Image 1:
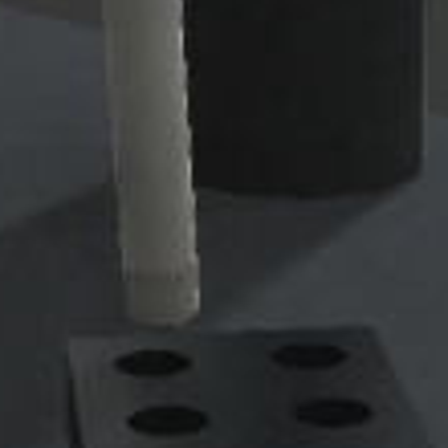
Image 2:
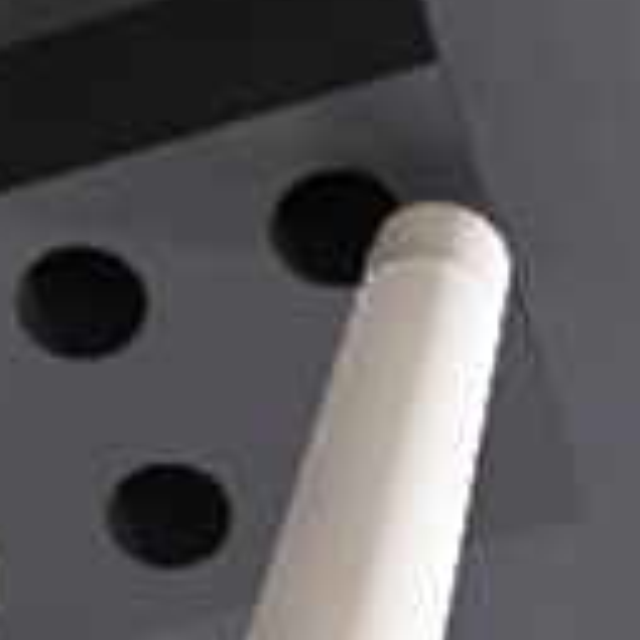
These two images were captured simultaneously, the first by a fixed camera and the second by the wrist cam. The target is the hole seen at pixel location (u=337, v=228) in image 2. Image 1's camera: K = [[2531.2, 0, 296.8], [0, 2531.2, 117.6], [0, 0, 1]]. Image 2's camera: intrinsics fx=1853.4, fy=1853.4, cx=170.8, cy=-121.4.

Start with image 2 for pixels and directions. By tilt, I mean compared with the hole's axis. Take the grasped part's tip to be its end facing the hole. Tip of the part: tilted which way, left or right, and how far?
14° to the right
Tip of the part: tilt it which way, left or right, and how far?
14° to the left
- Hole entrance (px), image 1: (153, 363)
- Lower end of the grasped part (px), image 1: (163, 310)
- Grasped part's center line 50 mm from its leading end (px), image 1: (145, 58)
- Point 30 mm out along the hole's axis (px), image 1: (151, 197)
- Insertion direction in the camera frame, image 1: [0.00, 0.97, 0.25]
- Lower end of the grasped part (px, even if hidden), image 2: (441, 257)
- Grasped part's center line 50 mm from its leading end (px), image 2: (352, 609)
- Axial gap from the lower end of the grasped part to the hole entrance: 6.4 mm
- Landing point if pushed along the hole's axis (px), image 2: (433, 224)
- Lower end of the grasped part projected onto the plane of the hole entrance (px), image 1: (163, 345)
